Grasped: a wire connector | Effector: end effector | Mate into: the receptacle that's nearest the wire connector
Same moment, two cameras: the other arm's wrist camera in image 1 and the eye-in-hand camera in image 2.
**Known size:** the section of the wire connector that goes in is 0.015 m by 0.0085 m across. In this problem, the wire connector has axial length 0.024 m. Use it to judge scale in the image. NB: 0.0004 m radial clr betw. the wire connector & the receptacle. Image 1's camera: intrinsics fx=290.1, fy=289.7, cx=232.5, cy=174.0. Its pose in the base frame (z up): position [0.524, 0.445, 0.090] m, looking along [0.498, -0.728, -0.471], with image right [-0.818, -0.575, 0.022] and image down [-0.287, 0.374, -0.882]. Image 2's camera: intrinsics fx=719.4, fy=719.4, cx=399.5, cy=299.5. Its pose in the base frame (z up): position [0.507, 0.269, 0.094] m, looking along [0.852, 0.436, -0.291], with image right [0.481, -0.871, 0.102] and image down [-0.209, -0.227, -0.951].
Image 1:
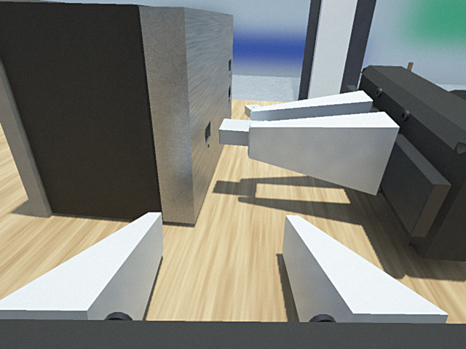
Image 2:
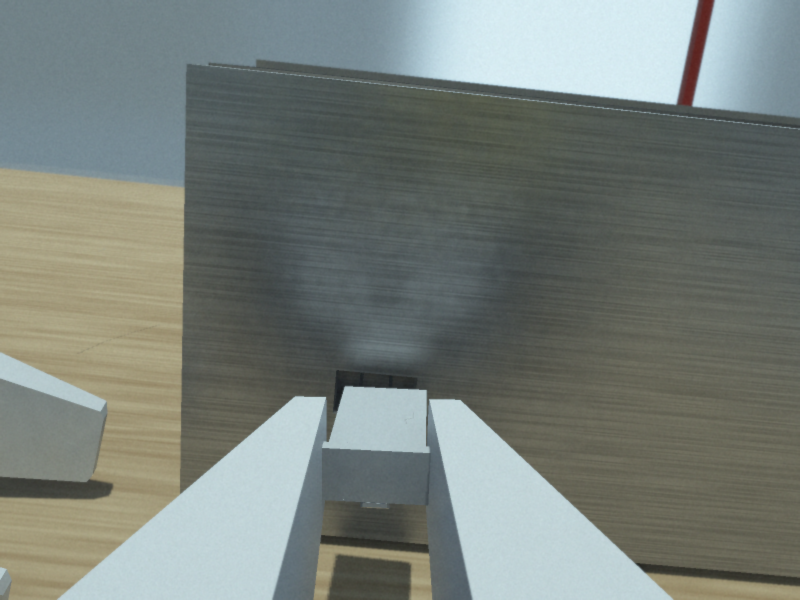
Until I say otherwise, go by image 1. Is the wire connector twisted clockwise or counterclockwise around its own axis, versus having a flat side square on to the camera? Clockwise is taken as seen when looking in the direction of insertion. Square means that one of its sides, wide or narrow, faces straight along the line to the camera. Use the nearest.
counterclockwise

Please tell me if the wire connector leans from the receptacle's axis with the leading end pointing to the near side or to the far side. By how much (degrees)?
2 degrees to the far side

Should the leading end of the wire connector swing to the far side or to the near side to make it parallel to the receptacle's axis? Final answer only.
near side

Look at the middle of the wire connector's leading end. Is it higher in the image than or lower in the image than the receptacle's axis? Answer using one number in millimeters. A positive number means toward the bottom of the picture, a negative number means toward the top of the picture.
-1.5

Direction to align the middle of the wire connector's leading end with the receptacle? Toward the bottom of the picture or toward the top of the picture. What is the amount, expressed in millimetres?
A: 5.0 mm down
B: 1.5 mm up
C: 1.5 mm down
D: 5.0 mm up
C

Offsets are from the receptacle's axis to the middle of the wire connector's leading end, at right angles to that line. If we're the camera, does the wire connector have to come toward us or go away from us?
toward us

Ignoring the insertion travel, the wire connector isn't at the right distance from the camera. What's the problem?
It's too far from the camera.

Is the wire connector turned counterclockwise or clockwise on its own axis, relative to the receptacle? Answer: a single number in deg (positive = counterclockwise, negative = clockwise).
4
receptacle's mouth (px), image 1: (207, 133)
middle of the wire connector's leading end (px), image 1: (221, 131)
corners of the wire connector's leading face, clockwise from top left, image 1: (223, 118), (224, 132), (219, 144), (218, 129)
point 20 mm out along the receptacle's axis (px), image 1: (244, 135)
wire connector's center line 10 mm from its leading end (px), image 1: (239, 132)
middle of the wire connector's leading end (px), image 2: (385, 408)
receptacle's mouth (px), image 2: (374, 395)
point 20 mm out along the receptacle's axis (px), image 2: (370, 445)
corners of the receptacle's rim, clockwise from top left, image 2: (336, 369), (417, 377), (412, 420), (332, 413)
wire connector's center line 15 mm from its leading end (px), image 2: (379, 447)
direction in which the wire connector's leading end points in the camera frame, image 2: [0.04, -0.28, 0.96]
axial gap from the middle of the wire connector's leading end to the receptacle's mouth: 7.1 mm
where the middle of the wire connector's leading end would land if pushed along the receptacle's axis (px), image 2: (385, 392)
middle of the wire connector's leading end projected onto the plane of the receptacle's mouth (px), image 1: (208, 130)
